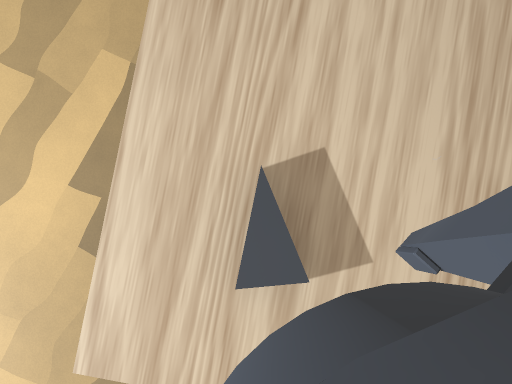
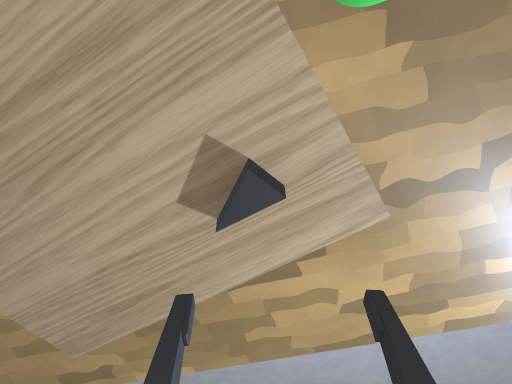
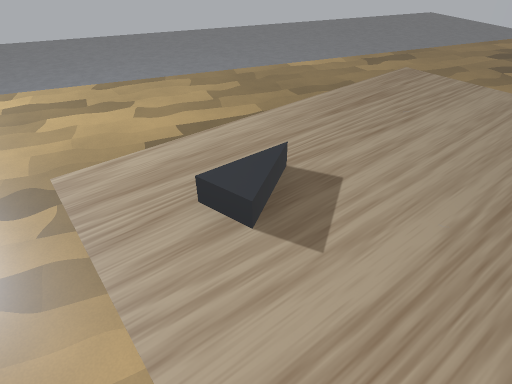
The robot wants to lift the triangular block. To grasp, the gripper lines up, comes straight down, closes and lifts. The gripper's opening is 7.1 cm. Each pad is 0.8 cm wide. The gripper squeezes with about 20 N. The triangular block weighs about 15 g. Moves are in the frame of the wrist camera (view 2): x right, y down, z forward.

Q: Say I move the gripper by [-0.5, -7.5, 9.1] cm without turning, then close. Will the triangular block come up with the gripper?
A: No.

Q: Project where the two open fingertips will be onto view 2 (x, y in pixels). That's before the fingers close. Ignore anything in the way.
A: [210, 146] and [316, 144]
